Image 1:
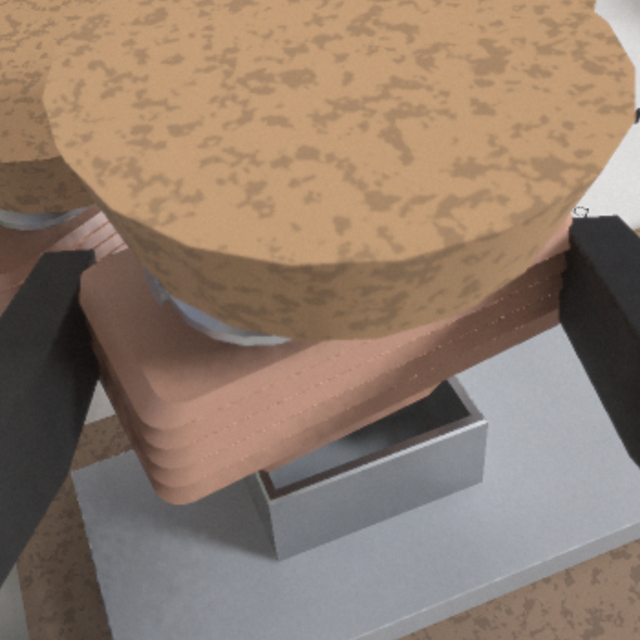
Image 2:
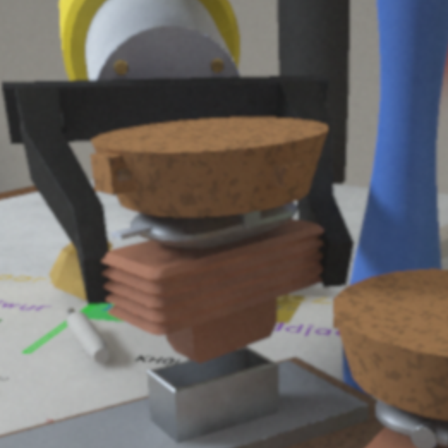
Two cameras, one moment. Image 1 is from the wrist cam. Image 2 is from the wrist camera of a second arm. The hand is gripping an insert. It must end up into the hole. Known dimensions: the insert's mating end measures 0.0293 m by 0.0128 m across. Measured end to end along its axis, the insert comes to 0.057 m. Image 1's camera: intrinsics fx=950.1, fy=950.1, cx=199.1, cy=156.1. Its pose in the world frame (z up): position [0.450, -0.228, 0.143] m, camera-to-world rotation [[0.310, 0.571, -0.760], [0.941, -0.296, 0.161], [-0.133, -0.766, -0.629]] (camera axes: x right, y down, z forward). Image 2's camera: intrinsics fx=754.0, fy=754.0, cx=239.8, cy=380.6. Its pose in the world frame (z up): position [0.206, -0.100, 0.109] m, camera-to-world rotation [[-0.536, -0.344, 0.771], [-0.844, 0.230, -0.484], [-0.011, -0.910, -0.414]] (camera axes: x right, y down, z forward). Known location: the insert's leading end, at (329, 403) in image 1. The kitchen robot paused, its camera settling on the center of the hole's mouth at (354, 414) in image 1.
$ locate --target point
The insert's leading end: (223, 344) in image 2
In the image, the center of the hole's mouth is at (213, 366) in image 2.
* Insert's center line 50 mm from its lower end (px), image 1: (327, 113)
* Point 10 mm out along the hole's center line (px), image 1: (352, 371)
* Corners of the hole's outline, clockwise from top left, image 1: (242, 414), (425, 347), (471, 415), (275, 489)
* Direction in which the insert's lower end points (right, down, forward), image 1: [0.09, 0.78, 0.62]
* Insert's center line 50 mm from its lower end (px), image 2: (211, 160)
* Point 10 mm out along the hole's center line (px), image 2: (212, 333)
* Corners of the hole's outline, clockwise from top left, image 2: (154, 370), (245, 348), (270, 362), (177, 387)
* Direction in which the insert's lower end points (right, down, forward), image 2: [0.05, 0.90, 0.43]
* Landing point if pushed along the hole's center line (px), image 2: (224, 362)
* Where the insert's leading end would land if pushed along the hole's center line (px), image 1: (331, 426)
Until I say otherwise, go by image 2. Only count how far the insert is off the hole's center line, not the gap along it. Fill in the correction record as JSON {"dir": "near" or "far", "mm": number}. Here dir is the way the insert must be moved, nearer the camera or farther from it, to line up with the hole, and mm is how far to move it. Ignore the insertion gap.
{"dir": "near", "mm": 2.4}
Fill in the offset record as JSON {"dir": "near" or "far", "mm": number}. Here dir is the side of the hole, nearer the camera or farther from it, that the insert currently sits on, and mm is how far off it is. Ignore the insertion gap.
{"dir": "far", "mm": 2.4}
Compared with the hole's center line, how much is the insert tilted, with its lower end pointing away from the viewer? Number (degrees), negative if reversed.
1
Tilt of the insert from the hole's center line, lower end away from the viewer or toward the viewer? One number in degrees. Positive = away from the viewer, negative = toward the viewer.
1
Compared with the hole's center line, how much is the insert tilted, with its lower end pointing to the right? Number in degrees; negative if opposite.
2
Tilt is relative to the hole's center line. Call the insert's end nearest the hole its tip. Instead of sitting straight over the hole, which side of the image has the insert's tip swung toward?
Right
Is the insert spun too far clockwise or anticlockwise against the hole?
anticlockwise
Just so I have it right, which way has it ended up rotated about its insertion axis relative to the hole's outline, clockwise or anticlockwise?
Anticlockwise
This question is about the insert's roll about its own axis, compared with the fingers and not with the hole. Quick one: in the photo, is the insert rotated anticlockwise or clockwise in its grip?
It's rotated anticlockwise in its grip.
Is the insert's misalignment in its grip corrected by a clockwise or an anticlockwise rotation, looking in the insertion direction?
Clockwise
